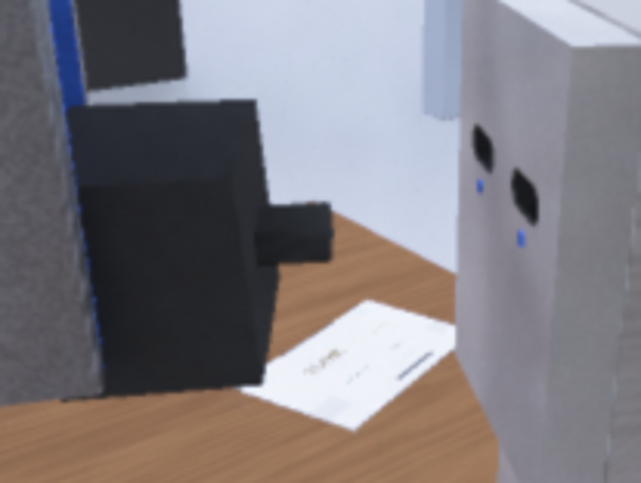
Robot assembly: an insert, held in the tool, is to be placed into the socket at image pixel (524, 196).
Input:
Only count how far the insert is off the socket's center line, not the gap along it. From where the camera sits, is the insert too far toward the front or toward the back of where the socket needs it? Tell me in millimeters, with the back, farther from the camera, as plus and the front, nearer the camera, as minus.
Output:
-7 mm
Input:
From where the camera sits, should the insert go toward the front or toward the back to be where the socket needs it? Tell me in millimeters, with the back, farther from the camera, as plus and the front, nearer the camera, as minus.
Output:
+7 mm
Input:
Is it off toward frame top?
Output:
No
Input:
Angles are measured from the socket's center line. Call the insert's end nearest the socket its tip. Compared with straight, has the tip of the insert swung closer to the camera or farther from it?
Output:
closer
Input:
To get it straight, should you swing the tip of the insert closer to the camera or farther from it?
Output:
farther
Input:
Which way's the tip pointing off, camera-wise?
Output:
Toward the camera.
